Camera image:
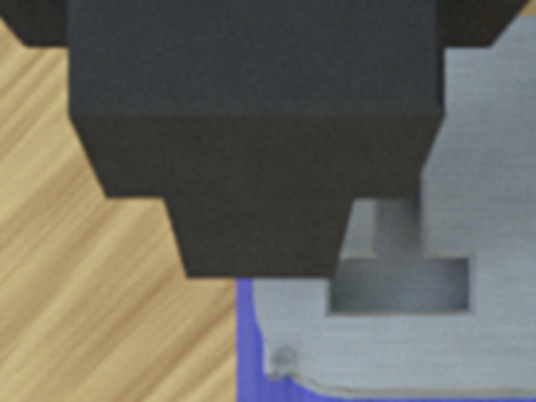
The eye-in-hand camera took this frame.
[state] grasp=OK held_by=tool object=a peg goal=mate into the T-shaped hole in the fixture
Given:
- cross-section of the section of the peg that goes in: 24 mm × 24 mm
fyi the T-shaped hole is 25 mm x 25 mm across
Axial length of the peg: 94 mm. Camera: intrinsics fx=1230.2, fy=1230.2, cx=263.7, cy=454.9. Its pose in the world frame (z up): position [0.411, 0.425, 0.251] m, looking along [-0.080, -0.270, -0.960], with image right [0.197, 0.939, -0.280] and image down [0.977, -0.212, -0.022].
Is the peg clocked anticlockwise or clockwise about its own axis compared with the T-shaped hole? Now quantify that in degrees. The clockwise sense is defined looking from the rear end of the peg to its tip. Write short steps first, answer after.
Across its tip, its midline runs from (194,209) to (325,209)
Matched to the T-shaped hole, that would run from (194,209) to (325,209)
So it's rolled about 0°
Answer: 0 degrees
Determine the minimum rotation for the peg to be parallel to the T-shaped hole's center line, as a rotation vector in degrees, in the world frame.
[3, 2, -1]
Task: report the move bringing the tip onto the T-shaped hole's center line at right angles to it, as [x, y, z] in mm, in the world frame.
[6.4, 22.5, -5.5]
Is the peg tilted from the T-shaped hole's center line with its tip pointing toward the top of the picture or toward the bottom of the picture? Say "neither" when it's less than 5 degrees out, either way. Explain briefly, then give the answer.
Tip at (260,209)
50 mm back along its center line: (258,101)
If it were straight, that would be at (237,119)
The difference has a component of 18.3 px toward the top of the picture
At about 8.02 px/mm, that's 18.3 / 8.02 = 2.3 mm
Its rear end leans asin(2.3 / 50) = 3° that way, so its tip points toward the bottom of the picture
Answer: neither
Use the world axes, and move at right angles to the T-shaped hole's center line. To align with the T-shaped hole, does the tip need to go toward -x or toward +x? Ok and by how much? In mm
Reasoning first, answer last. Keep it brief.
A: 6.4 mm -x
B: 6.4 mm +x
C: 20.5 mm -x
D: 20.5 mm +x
Move to the right ≈ 24.0 mm, along [0.20, 0.95, -0.23]
Move toward the bottom of the picture ≈ 1.6 mm, along [0.98, -0.21, 0.00]
x: 24.0 × 0.2 + 1.6 × 0.98 = 6.4 mm
Answer: B
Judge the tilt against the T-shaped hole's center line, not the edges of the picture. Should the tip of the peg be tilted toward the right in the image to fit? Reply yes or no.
yes
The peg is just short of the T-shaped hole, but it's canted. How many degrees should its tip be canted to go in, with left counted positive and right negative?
-3°
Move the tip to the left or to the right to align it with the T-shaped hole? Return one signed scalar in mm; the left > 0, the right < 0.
-24.0
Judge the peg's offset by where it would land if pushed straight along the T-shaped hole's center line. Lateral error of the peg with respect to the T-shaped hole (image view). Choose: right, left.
Left
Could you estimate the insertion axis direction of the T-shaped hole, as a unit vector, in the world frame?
[-0.05, -0.23, -0.97]
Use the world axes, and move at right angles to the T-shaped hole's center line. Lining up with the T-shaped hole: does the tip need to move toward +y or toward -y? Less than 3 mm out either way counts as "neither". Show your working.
Move to the right ≈ 24.0 mm, along [0.20, 0.95, -0.23]
Move toward the bottom of the picture ≈ 1.6 mm, along [0.98, -0.21, 0.00]
y: 24.0 × 0.95 + 1.6 × -0.21 = 22.5 mm
Answer: +y
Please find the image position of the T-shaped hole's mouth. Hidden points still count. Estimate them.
(399,240)
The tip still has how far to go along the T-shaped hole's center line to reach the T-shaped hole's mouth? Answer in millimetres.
Hard to tell from nearly end-on: about 13 to 36 mm. A look from the side would settle it.
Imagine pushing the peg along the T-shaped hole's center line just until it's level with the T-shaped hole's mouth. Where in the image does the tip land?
(265,233)
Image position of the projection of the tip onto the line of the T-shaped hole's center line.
(406,217)
